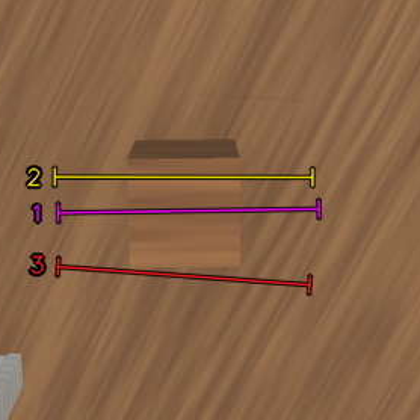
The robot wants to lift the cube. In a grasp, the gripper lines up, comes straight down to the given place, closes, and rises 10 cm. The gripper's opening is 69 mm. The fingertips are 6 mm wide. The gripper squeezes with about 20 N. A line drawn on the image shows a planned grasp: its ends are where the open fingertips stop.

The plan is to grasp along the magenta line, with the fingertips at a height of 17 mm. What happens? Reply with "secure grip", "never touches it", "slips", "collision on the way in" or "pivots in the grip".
secure grip
